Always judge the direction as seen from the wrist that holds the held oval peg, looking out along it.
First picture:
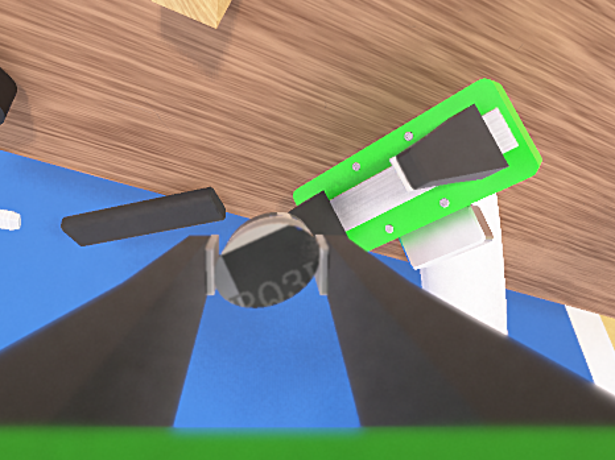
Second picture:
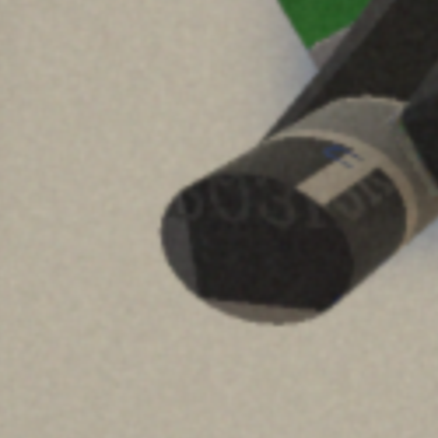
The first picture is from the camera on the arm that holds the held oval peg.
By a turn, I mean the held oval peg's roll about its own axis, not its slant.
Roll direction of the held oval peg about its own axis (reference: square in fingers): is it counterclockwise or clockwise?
Counterclockwise
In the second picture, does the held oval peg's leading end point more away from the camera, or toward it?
Toward
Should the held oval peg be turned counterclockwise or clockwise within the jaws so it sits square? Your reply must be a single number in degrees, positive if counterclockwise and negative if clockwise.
-24
